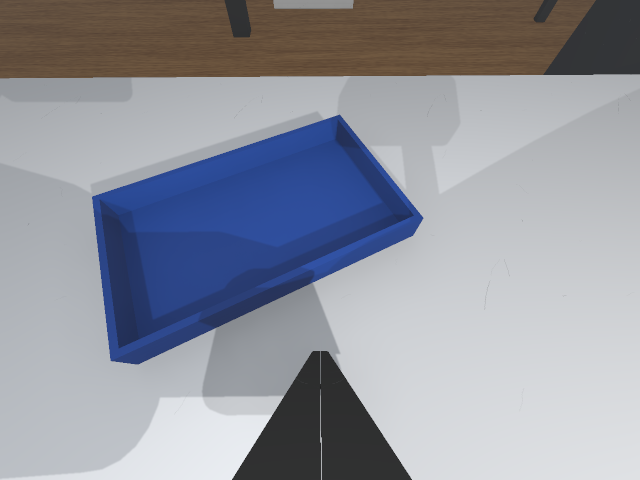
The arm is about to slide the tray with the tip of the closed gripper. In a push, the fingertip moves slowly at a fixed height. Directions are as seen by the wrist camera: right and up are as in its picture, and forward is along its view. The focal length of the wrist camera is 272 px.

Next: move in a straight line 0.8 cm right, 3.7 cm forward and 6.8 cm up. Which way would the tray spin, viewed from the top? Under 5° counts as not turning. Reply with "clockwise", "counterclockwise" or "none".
counterclockwise
